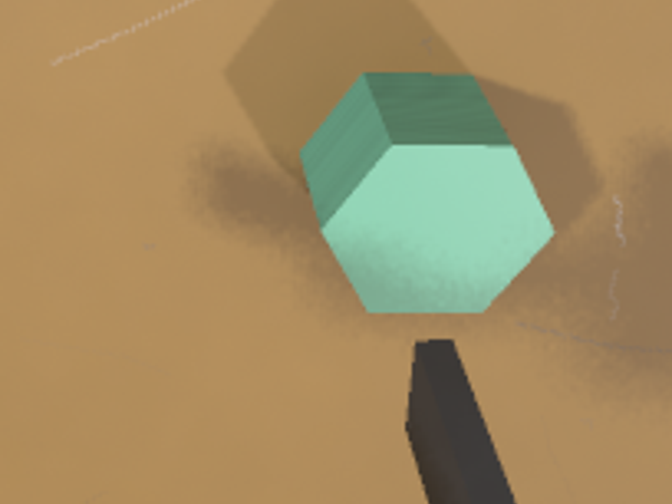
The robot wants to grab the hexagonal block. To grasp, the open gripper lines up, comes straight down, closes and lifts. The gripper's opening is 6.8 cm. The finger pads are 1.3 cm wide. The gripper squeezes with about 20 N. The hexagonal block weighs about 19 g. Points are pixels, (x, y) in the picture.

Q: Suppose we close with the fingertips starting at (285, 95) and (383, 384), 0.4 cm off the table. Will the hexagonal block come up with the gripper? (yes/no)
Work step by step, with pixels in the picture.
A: Way in: clear.
The fingers overlap it by 1.8 cm from their tips.
They meet a corner or a slope.
That's too steep for friction to hold.
Answer: no
